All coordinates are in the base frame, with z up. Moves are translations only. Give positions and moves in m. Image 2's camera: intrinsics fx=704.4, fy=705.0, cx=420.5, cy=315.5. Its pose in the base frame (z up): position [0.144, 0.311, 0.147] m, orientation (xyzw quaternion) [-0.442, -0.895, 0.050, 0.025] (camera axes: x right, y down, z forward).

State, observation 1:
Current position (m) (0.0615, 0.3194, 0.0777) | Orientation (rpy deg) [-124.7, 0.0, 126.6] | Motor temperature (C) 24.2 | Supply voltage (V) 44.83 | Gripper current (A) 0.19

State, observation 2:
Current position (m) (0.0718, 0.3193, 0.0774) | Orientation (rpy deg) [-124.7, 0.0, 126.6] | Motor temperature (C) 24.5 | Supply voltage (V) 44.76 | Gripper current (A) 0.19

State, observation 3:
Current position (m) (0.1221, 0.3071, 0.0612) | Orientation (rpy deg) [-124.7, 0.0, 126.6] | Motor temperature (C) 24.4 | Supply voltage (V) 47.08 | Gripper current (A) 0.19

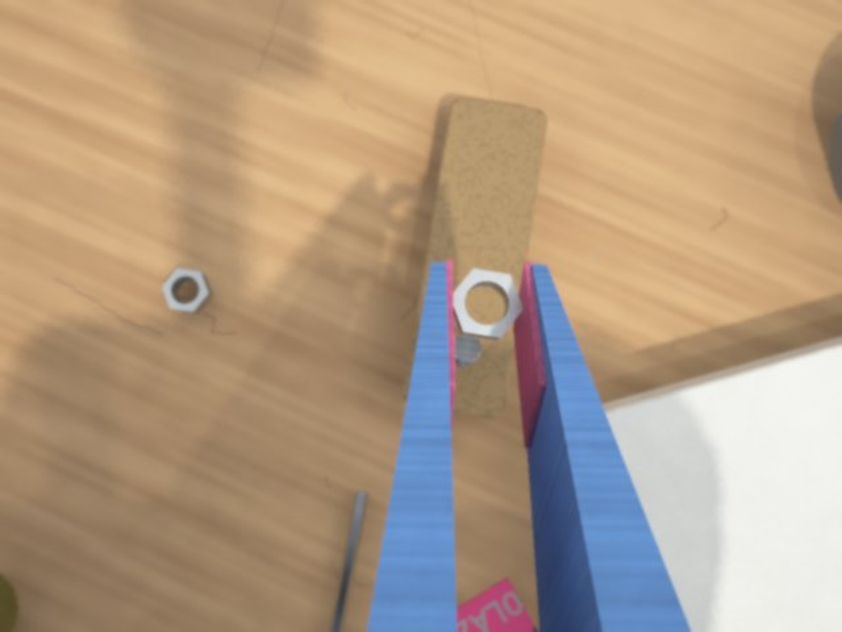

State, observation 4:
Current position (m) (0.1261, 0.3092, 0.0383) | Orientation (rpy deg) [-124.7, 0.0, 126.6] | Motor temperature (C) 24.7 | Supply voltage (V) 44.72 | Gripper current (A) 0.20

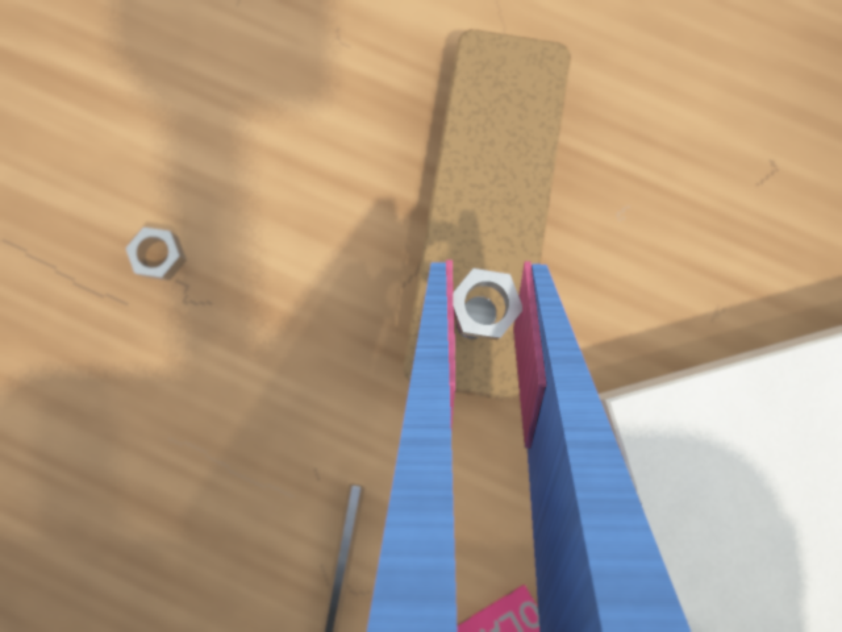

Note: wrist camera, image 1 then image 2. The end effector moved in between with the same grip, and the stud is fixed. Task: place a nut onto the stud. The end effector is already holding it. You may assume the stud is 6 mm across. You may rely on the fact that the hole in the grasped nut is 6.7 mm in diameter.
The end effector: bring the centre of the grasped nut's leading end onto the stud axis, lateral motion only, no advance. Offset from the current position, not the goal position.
(0.0000, 0.0000, 0.0000)
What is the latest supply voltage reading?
44.72 V
